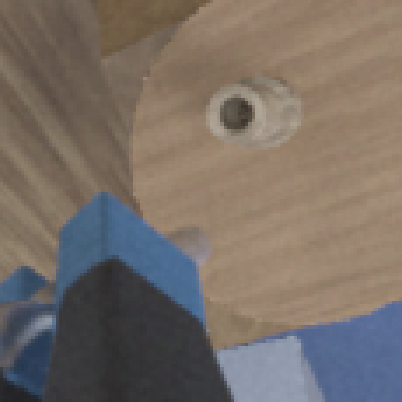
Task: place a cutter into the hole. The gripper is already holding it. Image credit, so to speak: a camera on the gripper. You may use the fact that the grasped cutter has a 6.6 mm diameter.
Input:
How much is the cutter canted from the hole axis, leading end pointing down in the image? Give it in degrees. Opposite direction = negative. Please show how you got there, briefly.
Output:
Leading end at (191, 245)
50 mm back along its center line: (35, 320)
If it were straight, that would be at (35, 320)
The difference has a component of 0.0 px up in the image
At about 9.58 px/mm, that's 0.0 / 9.58 = 0.0 mm
Its tail end leans asin(0.0 / 50) = 0° that way
Answer: 0

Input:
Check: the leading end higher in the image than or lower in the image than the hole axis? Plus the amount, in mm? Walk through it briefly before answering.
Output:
Leading end at (191, 245), hole at (234, 114)
Gap along the axis ≈ 41.4 mm
Pushed straight in, it lands at (259, 213)
Its miss has a component of 102.3 px down in the image
Scale that way ≈ 5.07 px/mm
Offset = 102.3 / 5.07 = 20.2 mm
Answer: Lower, 20.2 mm

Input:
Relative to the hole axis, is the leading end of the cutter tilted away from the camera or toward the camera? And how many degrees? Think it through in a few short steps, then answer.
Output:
Leading end at (191, 245)
50 mm back along its center line: (35, 320)
If it were straight, that would be at (35, 320)
The difference has a component of 0.0 px toward the camera
At about 8.21 px/mm, that's 0.0 / 8.21 = 0.0 mm
Its tail end leans asin(0.0 / 50) = 0° that way
Answer: 0°

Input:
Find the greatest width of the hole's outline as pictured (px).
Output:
35 px

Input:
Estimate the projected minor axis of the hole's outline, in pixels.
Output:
33 px

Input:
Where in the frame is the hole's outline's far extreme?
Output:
(218, 118)

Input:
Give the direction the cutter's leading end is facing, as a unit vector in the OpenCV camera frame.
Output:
[0.44, -0.21, 0.87]

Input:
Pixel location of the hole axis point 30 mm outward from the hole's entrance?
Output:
(184, 117)
